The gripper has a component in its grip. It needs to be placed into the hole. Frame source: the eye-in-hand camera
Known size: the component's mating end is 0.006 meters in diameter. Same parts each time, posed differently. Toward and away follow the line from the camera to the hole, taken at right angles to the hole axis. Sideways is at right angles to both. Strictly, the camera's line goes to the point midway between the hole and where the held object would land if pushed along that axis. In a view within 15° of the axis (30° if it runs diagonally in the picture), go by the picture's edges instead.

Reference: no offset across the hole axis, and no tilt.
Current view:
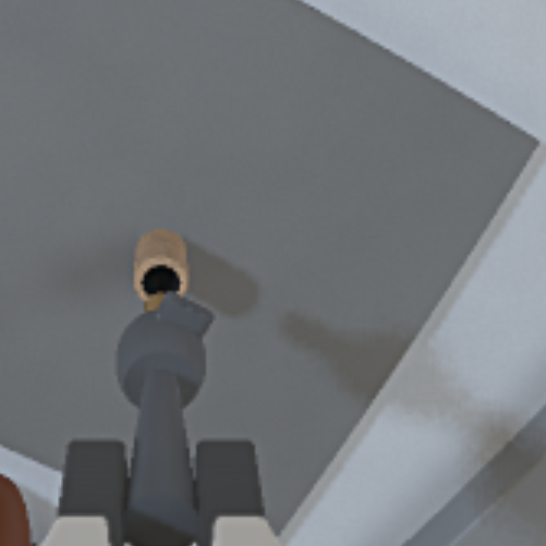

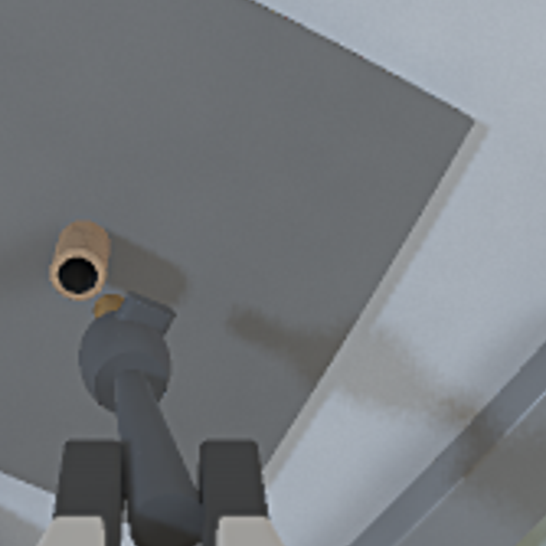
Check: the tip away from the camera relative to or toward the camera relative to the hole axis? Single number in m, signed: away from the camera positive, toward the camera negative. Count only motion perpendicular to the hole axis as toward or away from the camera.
0.0017
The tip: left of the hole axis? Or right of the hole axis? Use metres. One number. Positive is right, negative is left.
0.0065
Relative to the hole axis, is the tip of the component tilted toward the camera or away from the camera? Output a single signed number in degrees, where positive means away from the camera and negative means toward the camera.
2
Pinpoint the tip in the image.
(110, 309)
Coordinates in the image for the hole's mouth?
(77, 275)
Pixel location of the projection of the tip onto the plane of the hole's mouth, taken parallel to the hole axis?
(113, 289)

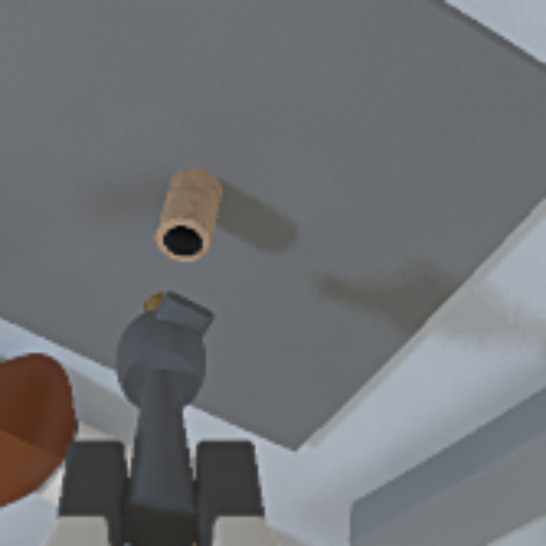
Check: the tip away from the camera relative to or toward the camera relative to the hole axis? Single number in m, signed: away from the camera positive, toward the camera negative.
0.0048
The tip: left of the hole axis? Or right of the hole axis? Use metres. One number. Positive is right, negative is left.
-0.0009
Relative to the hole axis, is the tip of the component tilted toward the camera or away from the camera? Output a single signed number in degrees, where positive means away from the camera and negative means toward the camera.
21
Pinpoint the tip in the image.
(160, 308)
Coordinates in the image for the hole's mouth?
(183, 241)
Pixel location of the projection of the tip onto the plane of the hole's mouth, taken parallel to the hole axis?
(173, 260)

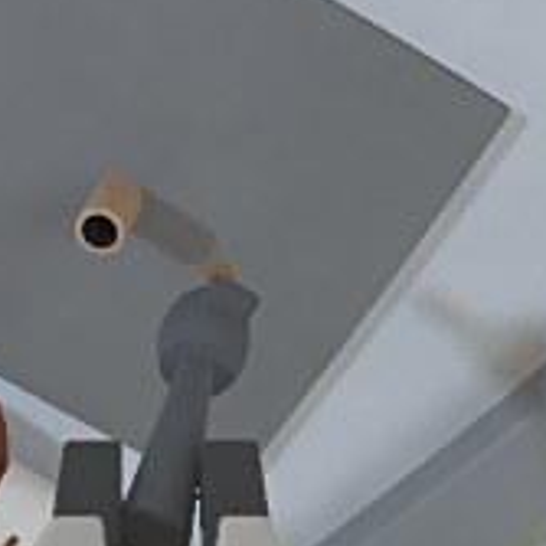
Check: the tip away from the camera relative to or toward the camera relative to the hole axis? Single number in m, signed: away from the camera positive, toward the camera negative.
-0.0108
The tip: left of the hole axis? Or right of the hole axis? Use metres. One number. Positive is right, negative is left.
0.0226
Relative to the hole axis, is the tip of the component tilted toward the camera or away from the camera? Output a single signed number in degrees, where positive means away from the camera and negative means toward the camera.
-1
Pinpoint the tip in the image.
(220, 277)
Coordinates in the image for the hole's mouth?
(99, 231)
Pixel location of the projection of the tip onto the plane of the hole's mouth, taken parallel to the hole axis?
(233, 234)
